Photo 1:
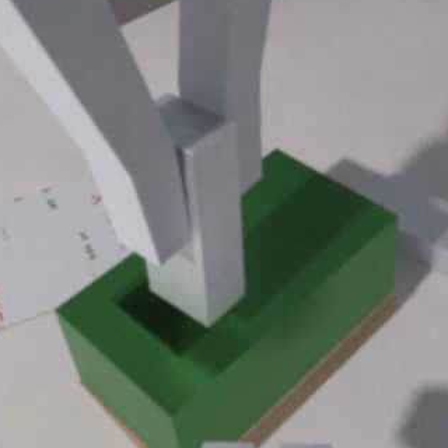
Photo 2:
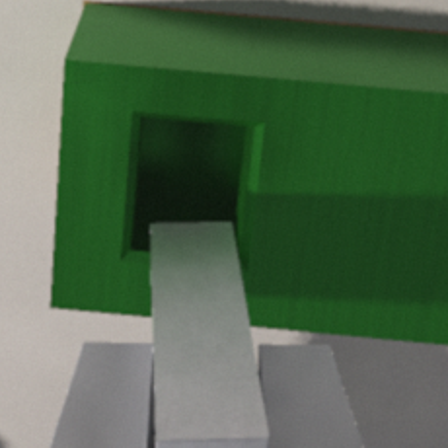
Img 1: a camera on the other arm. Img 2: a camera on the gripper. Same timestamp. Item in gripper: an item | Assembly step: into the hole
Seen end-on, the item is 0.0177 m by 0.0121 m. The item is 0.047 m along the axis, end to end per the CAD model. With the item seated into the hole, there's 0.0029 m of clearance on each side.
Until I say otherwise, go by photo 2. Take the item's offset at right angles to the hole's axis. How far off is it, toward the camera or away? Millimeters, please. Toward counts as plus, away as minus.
-9 mm
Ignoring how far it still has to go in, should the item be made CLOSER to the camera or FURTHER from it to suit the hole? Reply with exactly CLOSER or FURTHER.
CLOSER
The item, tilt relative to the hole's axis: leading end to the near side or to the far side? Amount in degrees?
0°
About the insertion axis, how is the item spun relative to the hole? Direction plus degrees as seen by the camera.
CCW 5°
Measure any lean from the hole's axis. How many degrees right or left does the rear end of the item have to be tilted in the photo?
4° left.
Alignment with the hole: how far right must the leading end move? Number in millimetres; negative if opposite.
0
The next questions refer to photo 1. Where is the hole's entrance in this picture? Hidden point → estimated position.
(174, 301)
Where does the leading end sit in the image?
(197, 292)
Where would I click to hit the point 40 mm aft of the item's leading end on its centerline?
(182, 152)
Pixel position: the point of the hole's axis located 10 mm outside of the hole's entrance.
(169, 274)
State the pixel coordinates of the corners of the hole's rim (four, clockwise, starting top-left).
(116, 298), (170, 257), (235, 304), (179, 351)
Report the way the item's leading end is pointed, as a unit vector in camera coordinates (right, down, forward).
[0.04, 0.77, 0.63]
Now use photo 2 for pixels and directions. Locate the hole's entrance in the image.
(191, 193)
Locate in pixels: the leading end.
(191, 274)
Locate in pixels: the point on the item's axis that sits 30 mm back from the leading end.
(203, 403)
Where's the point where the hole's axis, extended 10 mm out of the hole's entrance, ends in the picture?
(190, 224)
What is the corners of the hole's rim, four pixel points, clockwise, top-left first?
(140, 120), (255, 130), (240, 264), (129, 254)
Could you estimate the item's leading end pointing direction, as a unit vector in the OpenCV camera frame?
[-0.02, -0.27, 0.96]
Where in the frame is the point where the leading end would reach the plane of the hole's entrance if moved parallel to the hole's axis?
(191, 243)
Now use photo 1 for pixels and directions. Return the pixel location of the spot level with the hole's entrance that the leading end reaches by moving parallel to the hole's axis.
(202, 318)
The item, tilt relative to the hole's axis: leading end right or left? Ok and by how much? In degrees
Left, 3°
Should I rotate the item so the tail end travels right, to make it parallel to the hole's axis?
No
